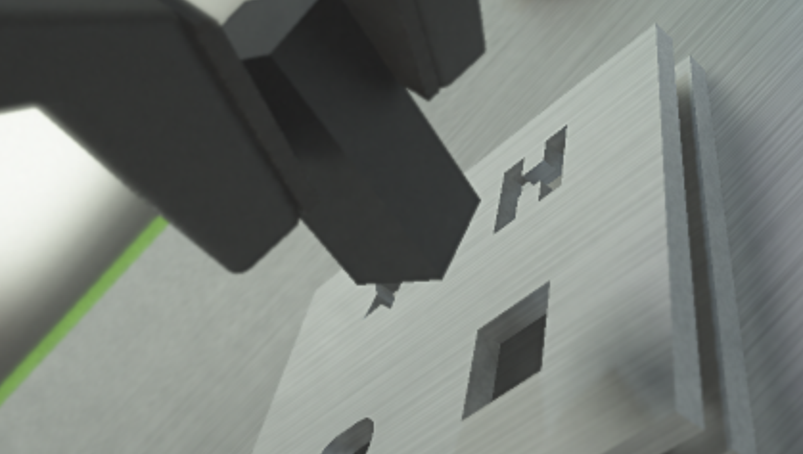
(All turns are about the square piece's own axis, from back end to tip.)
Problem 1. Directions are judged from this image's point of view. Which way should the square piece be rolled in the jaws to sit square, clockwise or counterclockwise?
clockwise
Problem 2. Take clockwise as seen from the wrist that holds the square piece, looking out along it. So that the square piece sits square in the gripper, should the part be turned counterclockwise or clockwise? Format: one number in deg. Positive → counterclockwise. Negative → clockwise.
-25
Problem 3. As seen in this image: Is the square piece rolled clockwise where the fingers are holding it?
no
